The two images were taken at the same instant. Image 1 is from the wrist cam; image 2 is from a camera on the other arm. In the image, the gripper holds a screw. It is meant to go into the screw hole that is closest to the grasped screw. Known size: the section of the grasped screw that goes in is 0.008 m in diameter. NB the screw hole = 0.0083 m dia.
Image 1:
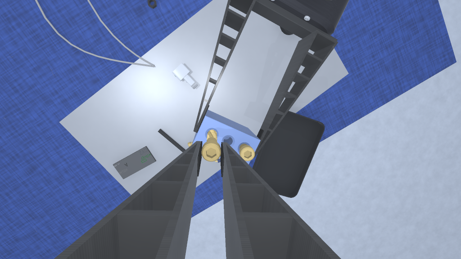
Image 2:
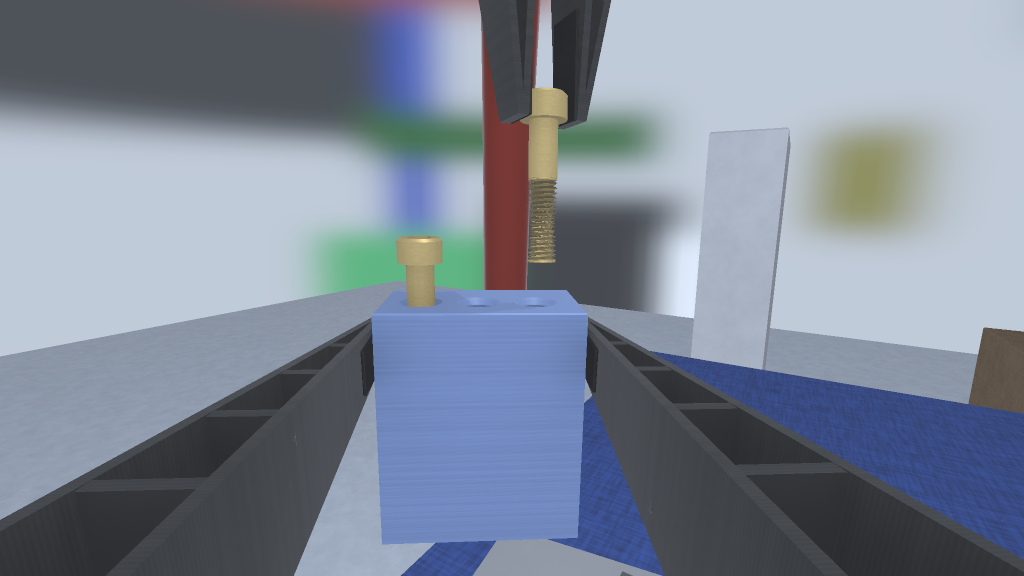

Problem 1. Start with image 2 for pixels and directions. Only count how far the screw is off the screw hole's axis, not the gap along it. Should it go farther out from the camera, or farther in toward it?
Farther out from the camera, 2 mm.
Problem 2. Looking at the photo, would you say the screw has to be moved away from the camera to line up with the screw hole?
Yes
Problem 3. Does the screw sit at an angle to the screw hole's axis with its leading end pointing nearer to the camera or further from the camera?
nearer
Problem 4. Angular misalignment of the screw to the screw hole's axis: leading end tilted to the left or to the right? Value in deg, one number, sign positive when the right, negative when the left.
1
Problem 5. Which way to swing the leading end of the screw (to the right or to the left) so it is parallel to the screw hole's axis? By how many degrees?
1° left
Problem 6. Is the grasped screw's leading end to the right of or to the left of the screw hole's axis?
right
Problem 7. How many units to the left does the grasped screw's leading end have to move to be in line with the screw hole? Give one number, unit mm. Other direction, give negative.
1
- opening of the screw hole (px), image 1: [211, 134]
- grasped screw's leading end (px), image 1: [212, 134]
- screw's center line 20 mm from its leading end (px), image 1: [211, 141]
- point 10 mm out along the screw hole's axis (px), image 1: [212, 136]
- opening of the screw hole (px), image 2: [535, 301]
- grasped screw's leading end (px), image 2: [541, 262]
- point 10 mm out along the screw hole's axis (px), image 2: [536, 267]
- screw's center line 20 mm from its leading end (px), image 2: [542, 187]
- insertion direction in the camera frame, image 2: [-0.01, 0.98, 0.20]
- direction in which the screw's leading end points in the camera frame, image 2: [-0.01, 0.99, 0.13]
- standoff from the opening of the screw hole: 12 mm
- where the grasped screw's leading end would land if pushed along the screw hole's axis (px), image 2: [540, 304]
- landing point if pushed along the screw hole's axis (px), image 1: [212, 131]
